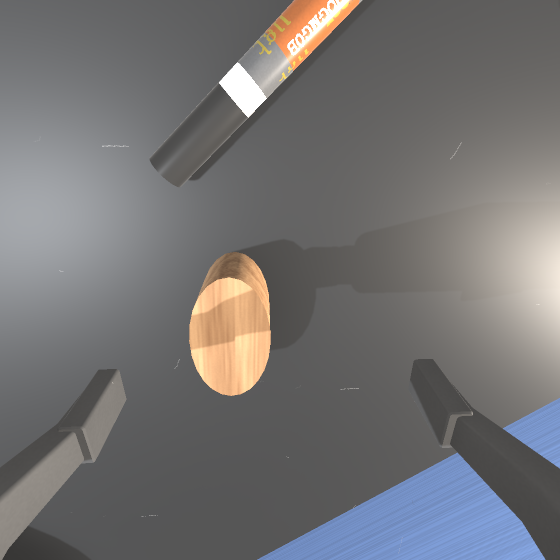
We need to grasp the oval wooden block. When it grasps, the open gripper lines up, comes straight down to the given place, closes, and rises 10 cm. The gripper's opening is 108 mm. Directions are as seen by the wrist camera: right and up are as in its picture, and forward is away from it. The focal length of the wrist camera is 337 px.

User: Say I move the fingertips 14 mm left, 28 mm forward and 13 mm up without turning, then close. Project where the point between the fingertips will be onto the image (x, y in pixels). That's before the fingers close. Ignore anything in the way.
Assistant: (241, 334)

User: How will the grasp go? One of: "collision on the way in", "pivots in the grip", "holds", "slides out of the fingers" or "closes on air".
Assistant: holds
